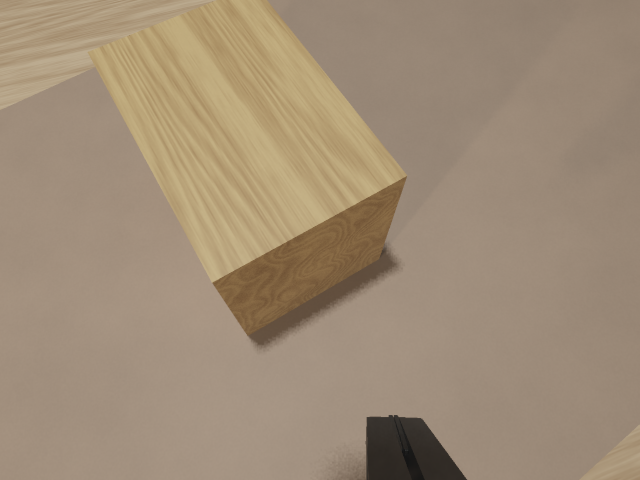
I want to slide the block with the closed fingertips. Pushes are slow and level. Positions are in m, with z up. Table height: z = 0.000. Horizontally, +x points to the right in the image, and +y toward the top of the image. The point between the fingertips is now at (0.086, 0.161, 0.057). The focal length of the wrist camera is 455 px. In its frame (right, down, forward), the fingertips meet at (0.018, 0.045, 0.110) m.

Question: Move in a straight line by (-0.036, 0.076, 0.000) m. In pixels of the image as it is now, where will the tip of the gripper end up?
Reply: (260, 160)

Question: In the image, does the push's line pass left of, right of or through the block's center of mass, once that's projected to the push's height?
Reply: Through it

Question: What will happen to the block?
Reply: It slides along with almost no turn.

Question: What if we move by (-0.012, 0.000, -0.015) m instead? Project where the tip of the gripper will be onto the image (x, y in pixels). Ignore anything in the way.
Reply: (338, 427)

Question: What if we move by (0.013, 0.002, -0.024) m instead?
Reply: (424, 420)

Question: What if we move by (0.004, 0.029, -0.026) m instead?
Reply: (386, 331)

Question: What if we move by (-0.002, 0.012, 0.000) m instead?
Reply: (383, 376)

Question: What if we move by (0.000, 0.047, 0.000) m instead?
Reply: (382, 247)

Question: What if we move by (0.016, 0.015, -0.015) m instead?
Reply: (437, 371)
